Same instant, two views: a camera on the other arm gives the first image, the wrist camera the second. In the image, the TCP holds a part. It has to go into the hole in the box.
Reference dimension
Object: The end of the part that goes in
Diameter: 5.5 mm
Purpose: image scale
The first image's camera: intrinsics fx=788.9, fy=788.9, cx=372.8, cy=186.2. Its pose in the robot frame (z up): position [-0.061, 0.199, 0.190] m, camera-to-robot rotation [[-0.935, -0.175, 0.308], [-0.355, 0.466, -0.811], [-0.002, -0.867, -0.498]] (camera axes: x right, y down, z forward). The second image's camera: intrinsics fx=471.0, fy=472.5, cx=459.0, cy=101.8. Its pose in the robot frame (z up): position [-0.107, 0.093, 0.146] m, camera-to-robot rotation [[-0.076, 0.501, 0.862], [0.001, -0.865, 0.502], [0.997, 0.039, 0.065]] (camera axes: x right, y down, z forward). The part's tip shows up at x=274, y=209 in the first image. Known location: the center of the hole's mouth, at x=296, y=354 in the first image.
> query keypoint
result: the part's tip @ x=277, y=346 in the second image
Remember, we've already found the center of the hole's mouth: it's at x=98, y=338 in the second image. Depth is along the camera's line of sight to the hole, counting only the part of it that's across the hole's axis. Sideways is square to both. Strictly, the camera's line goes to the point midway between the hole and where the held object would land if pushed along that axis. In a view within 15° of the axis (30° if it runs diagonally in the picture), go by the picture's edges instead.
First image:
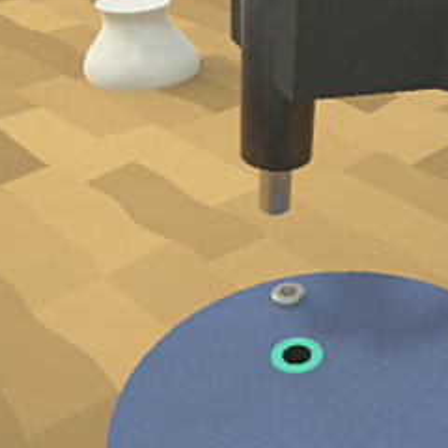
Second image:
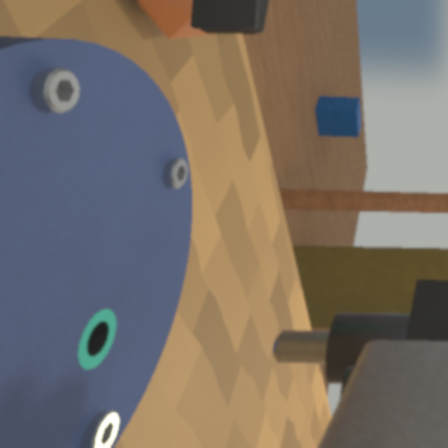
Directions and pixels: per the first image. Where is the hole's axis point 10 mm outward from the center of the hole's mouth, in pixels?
x=294, y=313
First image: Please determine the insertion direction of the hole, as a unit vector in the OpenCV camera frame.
[0.00, 0.87, 0.50]
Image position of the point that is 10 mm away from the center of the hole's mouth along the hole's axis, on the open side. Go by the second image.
x=155, y=338
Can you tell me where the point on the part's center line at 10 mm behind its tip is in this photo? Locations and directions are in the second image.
x=329, y=347
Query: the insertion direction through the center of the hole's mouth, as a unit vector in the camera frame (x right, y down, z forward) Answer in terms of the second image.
[-1.00, -0.04, -0.07]
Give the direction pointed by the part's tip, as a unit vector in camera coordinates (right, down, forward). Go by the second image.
[-1.00, -0.01, 0.03]
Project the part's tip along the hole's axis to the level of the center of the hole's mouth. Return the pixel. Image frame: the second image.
x=105, y=345
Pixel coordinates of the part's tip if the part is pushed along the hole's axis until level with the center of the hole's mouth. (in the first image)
x=284, y=348
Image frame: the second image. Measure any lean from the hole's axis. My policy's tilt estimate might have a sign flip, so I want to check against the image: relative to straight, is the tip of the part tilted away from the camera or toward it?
The tip is tilted away from the camera.
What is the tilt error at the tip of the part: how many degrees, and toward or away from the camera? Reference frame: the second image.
5° away from the camera
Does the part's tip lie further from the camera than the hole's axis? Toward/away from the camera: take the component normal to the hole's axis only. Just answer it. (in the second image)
Yes
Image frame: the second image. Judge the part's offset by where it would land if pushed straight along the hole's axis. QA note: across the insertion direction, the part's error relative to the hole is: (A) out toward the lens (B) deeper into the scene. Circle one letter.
B
